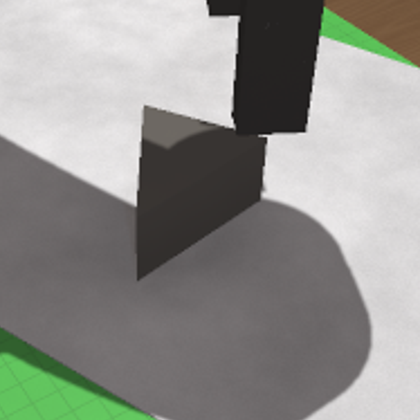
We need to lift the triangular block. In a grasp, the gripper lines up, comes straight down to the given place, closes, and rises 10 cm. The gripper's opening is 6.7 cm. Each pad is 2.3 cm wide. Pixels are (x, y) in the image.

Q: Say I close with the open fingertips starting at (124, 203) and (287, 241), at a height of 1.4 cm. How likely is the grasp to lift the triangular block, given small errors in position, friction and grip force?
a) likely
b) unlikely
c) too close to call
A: a
